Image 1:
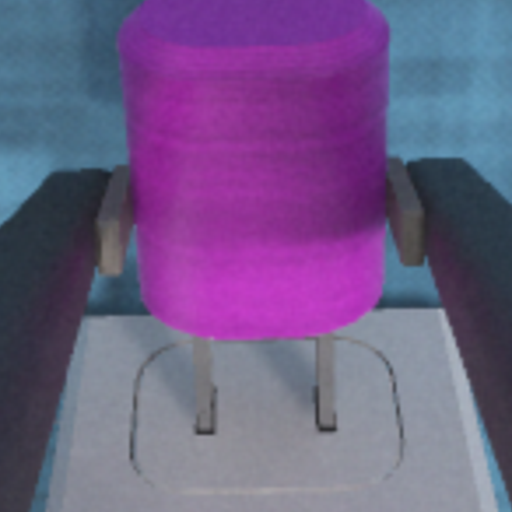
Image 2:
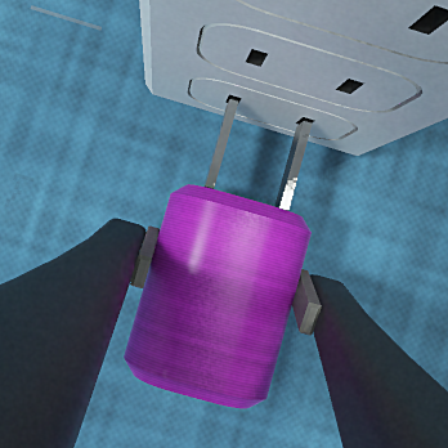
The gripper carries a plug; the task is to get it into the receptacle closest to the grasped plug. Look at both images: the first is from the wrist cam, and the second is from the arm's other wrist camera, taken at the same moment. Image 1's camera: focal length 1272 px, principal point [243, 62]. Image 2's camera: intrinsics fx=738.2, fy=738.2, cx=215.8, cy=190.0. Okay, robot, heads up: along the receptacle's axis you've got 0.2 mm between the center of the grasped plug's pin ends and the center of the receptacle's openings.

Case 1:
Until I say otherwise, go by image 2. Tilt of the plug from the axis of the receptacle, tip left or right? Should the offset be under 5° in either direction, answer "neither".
neither
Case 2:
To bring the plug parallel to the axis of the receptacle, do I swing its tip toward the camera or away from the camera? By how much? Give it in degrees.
0°
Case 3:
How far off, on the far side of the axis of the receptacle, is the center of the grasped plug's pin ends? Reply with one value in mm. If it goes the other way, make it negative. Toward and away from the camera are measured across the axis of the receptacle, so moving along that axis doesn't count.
0.0
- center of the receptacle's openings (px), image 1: [265, 409]
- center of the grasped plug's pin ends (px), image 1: [265, 408]
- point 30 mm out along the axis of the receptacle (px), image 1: [260, 176]
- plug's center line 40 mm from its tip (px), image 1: [255, 82]
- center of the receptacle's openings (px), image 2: [269, 111]
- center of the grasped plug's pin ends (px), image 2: [269, 112]
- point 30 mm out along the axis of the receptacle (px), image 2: [220, 283]
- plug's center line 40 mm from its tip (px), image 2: [204, 343]
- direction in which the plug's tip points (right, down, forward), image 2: [0.27, -0.96, 0.08]
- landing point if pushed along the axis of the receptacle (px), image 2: [269, 111]
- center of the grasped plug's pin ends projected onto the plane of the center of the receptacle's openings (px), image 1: [265, 409]
